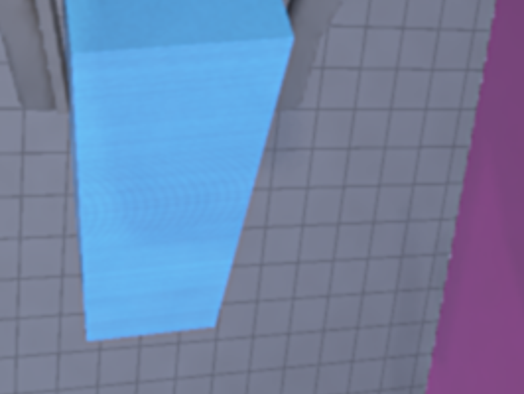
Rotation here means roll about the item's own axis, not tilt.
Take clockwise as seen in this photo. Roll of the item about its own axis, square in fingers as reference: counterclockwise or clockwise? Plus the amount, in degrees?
8° counterclockwise
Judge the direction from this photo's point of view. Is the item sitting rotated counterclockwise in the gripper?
yes
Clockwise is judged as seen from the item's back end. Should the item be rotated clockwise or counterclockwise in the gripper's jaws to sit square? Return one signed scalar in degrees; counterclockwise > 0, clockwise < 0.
-8
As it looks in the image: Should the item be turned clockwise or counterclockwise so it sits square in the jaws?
clockwise
